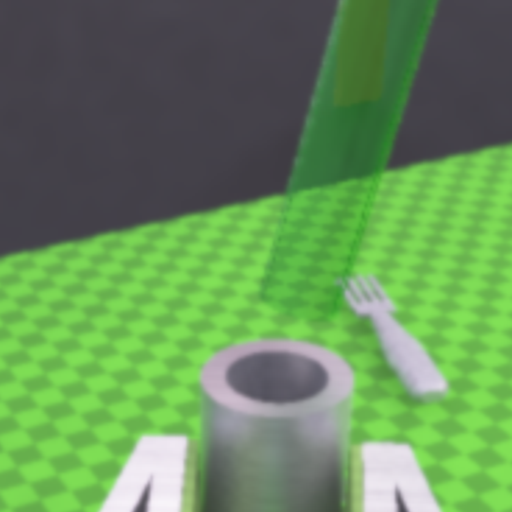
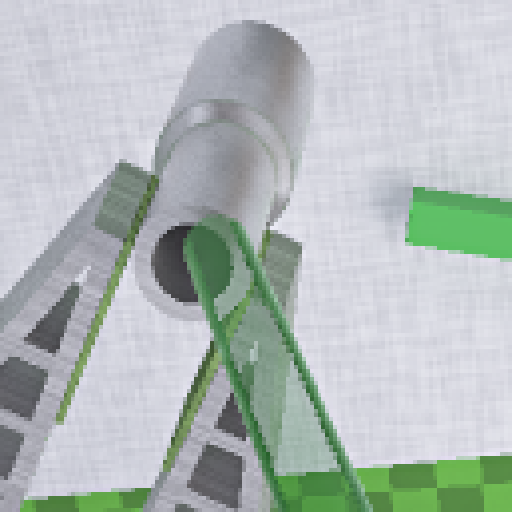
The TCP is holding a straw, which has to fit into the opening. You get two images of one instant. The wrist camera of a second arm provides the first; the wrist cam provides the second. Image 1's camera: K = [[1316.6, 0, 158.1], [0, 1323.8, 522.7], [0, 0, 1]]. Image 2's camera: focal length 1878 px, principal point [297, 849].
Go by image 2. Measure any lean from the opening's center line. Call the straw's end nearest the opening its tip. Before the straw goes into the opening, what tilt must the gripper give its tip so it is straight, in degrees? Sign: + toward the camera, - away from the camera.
+6.4°
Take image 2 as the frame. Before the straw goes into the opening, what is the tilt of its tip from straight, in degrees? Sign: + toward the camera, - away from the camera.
-6.4°
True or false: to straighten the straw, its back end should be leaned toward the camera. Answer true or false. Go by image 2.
false
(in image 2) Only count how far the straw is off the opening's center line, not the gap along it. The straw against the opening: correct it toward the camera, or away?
away
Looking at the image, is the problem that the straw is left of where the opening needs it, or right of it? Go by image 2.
It's right of it.
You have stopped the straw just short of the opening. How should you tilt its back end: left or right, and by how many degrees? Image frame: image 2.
Left, 14.0°
